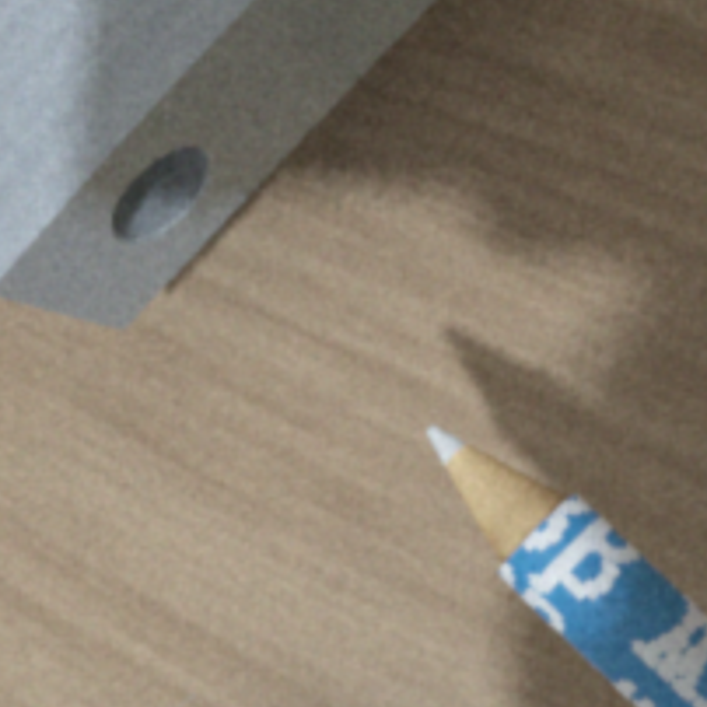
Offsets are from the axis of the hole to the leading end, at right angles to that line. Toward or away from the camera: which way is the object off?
Toward the camera

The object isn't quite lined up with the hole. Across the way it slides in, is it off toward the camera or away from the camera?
toward

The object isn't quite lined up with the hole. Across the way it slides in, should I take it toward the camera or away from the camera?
away

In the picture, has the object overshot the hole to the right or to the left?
It has overshot to the right.
